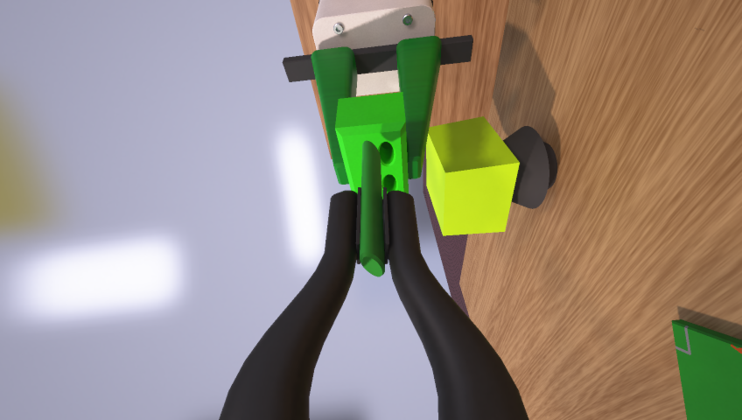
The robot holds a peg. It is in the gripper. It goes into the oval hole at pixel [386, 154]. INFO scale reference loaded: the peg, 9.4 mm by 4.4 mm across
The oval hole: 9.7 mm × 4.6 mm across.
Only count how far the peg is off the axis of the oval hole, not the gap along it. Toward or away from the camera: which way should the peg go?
Away from the camera

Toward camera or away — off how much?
7.0 mm toward the camera.

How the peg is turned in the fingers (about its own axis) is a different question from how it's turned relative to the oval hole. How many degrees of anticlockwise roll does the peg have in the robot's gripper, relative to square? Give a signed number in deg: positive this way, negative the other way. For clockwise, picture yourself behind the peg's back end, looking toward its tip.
22

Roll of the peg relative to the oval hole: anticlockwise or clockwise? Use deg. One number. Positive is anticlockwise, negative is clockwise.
15

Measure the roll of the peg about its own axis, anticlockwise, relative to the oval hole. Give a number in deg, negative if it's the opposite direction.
15

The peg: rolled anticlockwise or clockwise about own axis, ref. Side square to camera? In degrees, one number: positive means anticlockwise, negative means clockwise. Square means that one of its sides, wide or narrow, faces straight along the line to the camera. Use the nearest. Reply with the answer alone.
21

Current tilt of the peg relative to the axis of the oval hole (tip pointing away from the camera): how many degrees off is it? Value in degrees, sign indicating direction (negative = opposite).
5

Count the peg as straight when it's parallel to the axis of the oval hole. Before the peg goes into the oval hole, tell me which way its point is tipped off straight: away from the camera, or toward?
Away

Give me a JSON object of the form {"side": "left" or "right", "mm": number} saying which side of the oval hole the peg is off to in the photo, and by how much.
{"side": "left", "mm": 4.6}

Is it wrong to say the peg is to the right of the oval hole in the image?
Yes
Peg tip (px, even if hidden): (371, 152)
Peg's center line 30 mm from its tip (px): (372, 232)
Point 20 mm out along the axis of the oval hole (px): (388, 202)
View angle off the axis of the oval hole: 42°

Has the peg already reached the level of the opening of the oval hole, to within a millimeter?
No
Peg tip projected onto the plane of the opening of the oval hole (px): (371, 137)
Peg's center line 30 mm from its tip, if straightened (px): (371, 239)
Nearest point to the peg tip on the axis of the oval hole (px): (387, 169)
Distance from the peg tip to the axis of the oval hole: 8.4 mm
